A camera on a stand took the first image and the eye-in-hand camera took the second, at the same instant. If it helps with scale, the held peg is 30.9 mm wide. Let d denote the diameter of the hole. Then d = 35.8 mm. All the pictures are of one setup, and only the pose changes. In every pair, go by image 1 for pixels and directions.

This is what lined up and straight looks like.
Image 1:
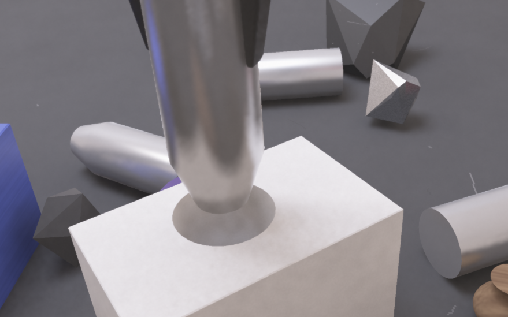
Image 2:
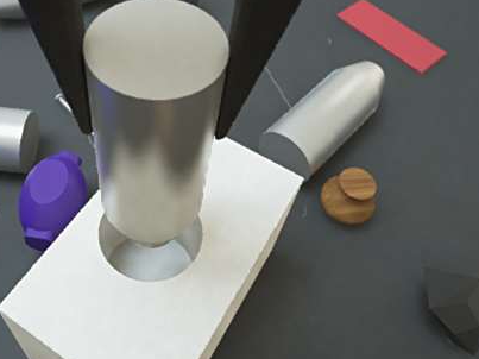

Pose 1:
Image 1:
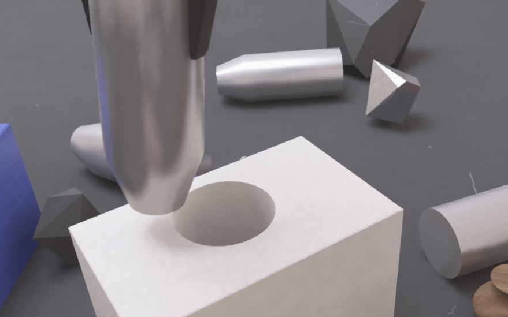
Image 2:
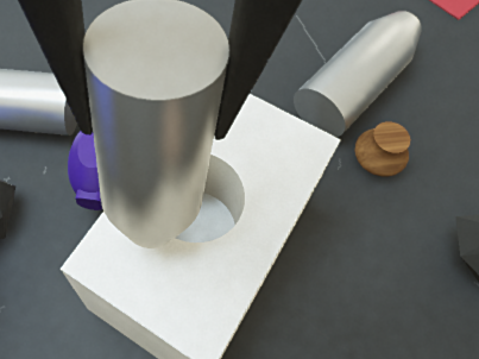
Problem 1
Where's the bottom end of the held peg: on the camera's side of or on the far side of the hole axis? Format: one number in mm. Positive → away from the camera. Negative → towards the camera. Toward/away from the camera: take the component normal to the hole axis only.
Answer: -3
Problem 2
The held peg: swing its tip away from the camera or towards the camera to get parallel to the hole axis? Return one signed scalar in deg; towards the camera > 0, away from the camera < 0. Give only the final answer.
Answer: -4
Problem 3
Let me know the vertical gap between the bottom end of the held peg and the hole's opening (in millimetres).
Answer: 12

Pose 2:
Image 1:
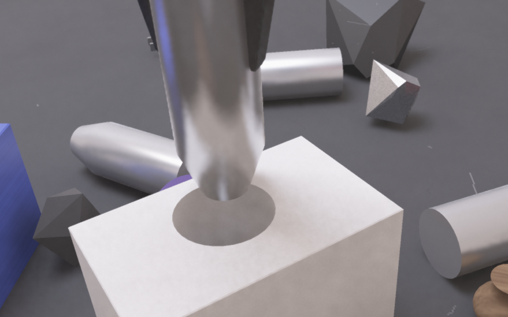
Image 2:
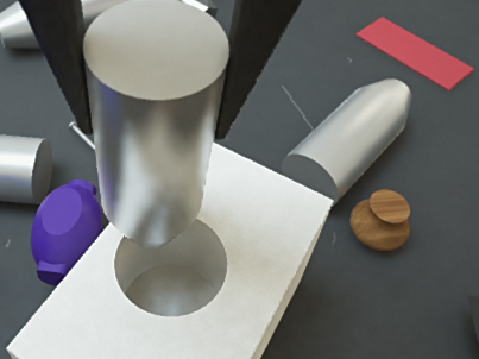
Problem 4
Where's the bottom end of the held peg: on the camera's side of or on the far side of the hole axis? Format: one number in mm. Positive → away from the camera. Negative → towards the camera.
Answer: 15
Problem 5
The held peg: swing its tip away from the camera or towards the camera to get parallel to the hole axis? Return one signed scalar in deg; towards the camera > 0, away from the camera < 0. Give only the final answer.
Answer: 4
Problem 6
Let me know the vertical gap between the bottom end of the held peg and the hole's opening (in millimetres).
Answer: 1

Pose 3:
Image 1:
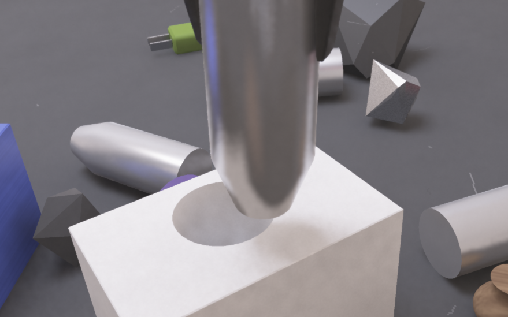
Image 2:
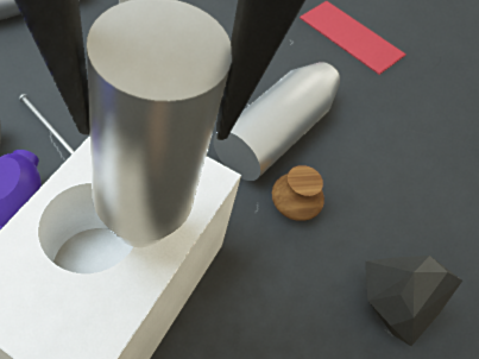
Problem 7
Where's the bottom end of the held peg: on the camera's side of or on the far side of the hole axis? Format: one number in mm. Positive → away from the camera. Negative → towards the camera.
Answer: -14
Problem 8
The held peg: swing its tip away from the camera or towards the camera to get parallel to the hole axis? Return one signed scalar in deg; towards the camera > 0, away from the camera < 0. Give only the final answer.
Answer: 2
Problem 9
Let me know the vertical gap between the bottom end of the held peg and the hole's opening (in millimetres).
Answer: 14
